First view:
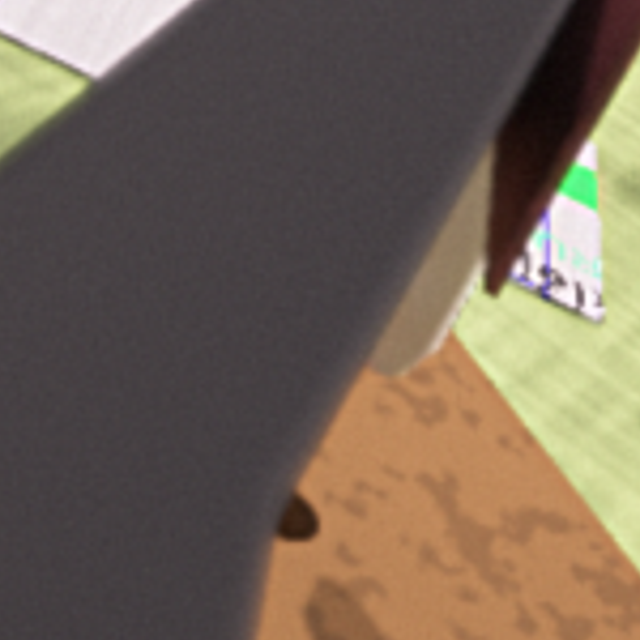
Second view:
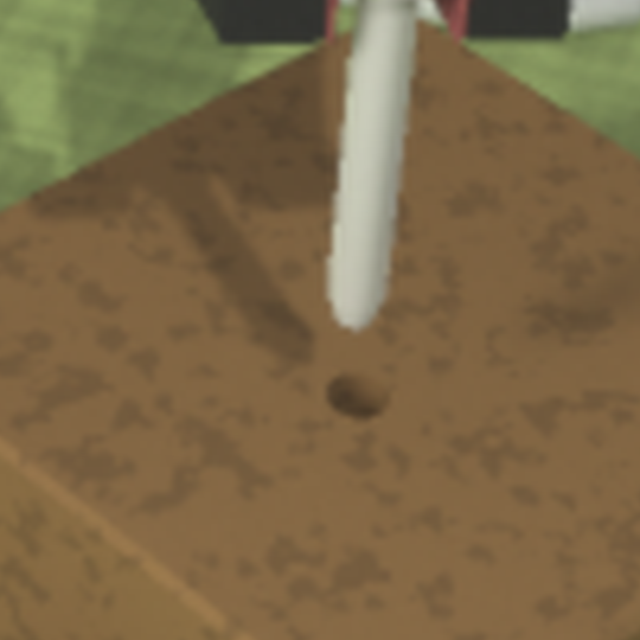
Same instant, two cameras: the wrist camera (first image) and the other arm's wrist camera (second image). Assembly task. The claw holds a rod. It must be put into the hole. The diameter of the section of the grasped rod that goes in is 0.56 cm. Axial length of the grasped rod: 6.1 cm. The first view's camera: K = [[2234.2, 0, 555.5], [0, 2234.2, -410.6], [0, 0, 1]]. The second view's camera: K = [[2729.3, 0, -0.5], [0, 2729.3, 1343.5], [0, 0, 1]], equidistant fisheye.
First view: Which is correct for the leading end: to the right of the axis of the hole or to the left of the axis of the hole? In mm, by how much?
2 mm right
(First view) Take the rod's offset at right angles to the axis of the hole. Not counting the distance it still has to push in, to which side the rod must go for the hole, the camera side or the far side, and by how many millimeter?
To the camera side, 2 mm.
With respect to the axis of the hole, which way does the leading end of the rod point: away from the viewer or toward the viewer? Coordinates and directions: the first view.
away
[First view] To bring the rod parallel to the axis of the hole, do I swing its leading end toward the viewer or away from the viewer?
toward
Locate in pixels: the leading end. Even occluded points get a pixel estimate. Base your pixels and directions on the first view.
(384, 360)
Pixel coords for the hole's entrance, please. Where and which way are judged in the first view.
(278, 509)
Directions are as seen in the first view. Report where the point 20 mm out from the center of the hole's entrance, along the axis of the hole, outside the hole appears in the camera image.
(407, 271)
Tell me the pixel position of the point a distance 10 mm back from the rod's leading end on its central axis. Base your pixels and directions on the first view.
(446, 251)
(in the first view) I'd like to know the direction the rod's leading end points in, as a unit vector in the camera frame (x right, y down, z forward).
[-0.45, 0.85, 0.28]
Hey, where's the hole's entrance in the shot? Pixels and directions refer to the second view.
(357, 396)
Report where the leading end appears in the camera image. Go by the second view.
(354, 318)
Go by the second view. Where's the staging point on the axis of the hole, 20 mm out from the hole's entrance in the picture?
(378, 246)
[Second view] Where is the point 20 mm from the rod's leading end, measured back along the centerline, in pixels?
(373, 142)
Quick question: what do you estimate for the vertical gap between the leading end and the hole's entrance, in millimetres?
12
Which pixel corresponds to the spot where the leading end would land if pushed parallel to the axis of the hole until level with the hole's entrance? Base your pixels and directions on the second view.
(341, 409)
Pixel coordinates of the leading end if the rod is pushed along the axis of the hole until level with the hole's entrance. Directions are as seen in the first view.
(305, 504)
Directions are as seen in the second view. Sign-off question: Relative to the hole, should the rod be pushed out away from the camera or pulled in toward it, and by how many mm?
Out away from the camera, 2 mm
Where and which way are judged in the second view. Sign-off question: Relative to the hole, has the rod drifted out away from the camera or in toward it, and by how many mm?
In toward the camera, 2 mm
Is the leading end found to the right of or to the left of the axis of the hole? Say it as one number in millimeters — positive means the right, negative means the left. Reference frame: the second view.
-1
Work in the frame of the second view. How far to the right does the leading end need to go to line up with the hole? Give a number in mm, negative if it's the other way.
1
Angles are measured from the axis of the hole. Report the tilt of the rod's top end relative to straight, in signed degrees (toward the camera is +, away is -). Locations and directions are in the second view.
-8°
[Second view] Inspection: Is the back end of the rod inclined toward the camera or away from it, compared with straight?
The back end is inclined 8° away from the camera.
